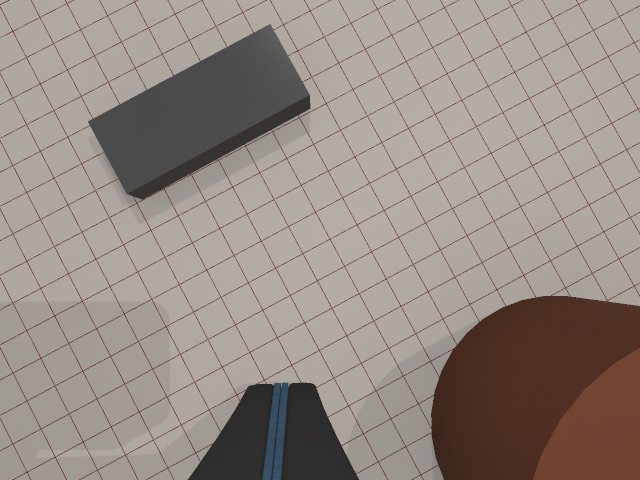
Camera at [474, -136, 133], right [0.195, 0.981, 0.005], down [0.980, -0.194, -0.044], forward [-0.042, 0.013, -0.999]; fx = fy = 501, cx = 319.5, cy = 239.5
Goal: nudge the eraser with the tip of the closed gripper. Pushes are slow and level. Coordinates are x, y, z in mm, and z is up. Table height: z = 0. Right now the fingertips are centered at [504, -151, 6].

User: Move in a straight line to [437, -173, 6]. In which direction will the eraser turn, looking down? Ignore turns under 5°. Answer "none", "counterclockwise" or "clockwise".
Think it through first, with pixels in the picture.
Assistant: The push goes from [281, 389] to [149, 145].
In the picture, it goes mostly up.
The center of mass is at [204, 114].
The push's line passes left of the center of mass.
Pushing up, left of the center of mass, turns it clockwise.
Answer: clockwise
